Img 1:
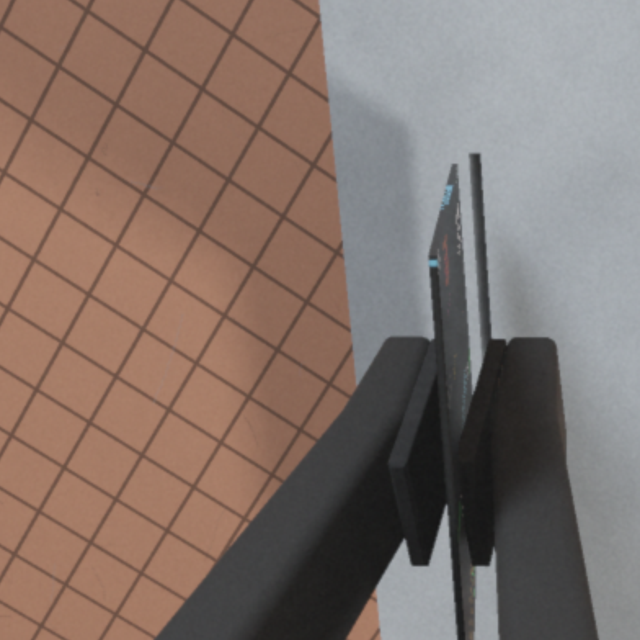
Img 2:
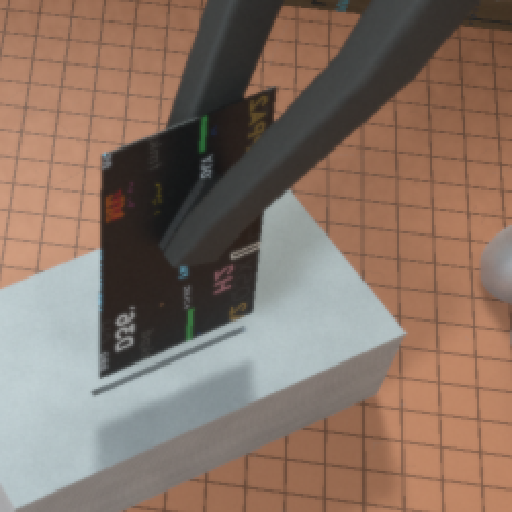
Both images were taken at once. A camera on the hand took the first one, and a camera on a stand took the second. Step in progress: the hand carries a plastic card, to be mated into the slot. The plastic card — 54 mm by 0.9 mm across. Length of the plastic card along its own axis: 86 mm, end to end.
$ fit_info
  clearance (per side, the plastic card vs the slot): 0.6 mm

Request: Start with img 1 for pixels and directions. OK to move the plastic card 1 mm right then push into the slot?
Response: Not yet. Swing the plastic card's tail end 11.2° left, pivoting on its tip. Then make that move, and slide it straight in.
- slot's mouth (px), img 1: (484, 313)
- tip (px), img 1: (465, 326)
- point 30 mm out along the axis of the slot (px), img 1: (445, 356)
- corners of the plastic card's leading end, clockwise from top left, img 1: (452, 172), (458, 172), (477, 470), (472, 470)
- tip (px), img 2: (177, 345)
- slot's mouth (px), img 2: (170, 360)
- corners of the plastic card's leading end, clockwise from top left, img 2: (103, 375), (247, 313), (249, 315), (104, 377)
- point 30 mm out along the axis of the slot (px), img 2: (185, 304)
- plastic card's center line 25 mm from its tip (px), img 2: (180, 285)
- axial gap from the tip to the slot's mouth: 10 mm
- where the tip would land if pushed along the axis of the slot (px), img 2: (172, 363)
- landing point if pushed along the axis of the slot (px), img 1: (478, 313)
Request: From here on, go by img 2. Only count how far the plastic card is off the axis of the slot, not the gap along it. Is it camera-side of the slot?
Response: Yes.
